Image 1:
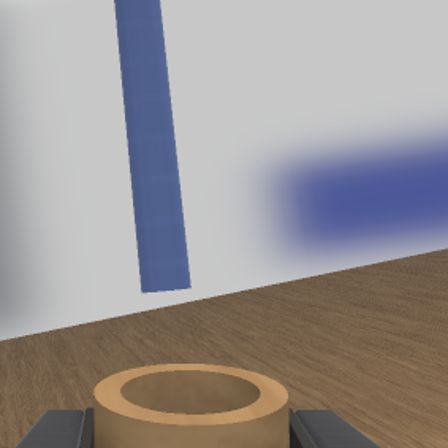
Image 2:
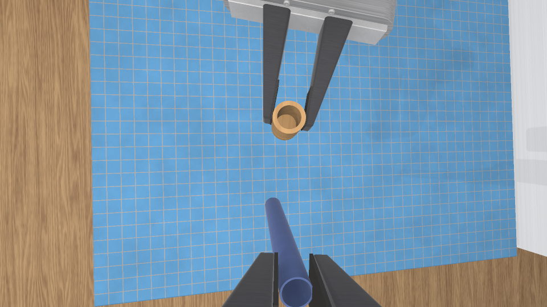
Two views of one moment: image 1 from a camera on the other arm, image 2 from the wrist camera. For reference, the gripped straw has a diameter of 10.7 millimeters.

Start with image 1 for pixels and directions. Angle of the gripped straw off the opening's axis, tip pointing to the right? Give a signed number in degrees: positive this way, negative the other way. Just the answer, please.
5

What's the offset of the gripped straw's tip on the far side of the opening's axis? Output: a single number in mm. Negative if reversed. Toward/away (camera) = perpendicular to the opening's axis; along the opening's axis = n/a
61.7

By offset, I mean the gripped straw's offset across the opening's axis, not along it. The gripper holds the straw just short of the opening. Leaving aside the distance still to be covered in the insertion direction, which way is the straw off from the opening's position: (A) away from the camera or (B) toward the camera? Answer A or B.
A

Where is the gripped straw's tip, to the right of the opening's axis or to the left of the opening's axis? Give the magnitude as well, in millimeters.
3.5 mm left

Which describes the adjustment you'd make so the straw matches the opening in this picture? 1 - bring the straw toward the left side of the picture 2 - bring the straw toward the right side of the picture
2

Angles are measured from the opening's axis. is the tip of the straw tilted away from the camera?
no

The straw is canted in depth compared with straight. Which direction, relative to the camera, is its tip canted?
Toward the camera
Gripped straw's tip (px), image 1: x=166, y=290
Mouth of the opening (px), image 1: x=189, y=390
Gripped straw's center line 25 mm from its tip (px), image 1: x=154, y=174
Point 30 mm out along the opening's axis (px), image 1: x=186, y=143
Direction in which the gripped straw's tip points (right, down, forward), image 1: [0.09, 0.97, -0.21]
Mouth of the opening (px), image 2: x=289, y=117
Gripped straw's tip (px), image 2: x=272, y=205
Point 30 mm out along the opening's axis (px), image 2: x=294, y=106
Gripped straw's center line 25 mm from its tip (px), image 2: x=276, y=218
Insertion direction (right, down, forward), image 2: [-0.03, 0.05, 1.00]
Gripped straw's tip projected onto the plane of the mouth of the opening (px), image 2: x=272, y=204
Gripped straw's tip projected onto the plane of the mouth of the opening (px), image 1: x=166, y=298

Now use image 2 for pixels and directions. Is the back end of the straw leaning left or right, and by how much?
Right, 3°

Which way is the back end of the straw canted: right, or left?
It's canted right.
